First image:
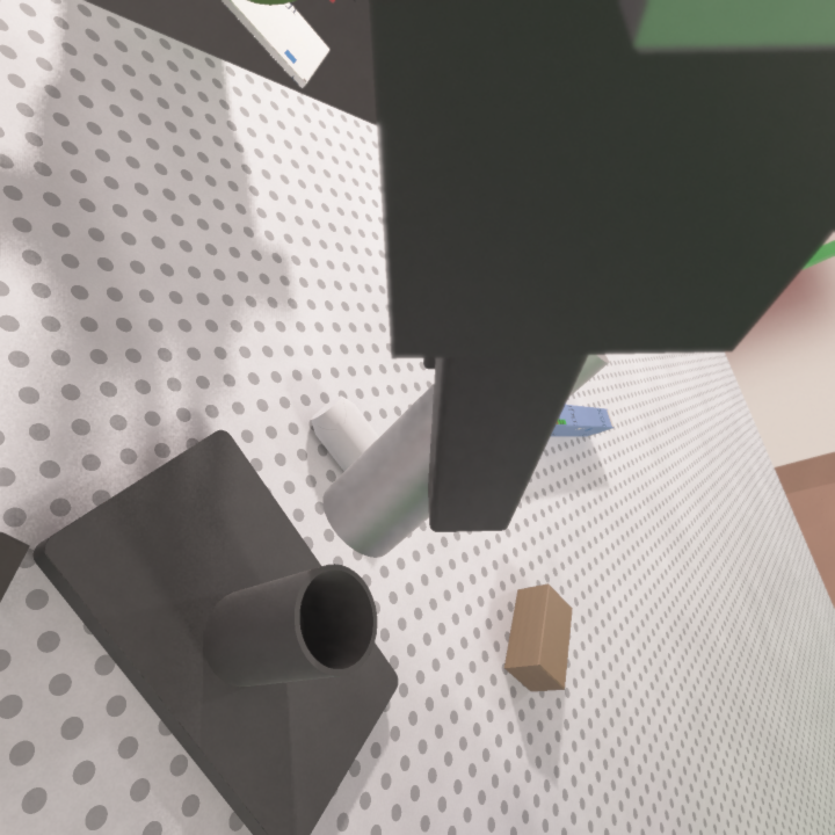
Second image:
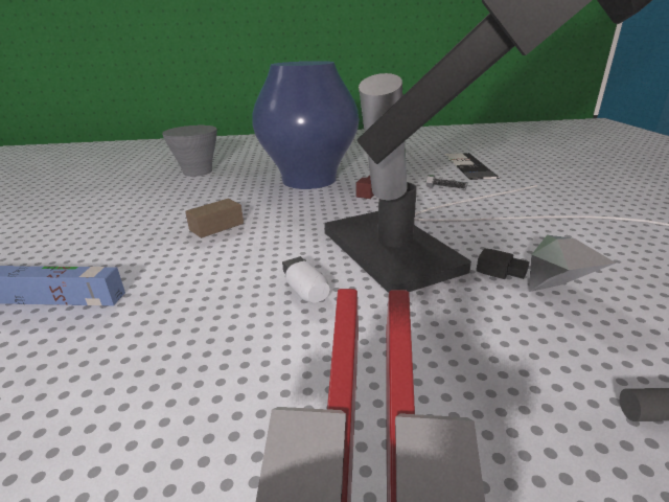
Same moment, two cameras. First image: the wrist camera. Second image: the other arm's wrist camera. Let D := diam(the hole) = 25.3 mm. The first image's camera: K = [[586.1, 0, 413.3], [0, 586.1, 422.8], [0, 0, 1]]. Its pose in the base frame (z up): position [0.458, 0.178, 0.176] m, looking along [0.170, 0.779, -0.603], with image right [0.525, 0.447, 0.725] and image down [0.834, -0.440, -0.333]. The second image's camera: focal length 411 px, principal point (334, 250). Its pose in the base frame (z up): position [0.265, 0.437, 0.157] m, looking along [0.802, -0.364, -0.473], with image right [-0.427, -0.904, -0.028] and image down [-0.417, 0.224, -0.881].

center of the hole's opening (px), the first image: (338, 618)
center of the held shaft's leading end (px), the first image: (358, 519)
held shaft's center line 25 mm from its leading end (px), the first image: (418, 464)
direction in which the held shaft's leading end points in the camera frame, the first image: [-0.66, 0.64, 0.39]
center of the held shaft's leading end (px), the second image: (389, 188)
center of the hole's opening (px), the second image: (397, 186)
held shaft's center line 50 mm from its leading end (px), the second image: (383, 126)
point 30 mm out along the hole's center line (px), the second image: (399, 147)
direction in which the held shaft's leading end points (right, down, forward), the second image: [0.17, 0.65, 0.74]
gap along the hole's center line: 7.6 mm
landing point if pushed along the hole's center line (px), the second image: (389, 198)
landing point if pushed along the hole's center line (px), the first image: (340, 525)

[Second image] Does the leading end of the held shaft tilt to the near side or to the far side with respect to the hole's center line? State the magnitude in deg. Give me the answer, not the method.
far side, 21 deg

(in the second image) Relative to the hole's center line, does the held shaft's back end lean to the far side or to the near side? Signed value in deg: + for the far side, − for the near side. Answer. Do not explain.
-21

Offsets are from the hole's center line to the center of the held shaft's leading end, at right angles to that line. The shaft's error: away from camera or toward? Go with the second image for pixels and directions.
Toward the camera.

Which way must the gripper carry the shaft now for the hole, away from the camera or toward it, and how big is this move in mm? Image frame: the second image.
Away from the camera, 24.6 mm.

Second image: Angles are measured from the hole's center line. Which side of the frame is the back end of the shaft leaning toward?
Left

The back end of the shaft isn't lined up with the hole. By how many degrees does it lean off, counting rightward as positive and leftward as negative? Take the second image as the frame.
-5°

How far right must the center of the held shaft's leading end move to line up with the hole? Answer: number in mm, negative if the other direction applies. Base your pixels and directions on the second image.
6.0

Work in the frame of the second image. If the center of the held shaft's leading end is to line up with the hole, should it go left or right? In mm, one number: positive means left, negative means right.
-6.0

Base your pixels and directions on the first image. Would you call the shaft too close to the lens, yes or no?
No
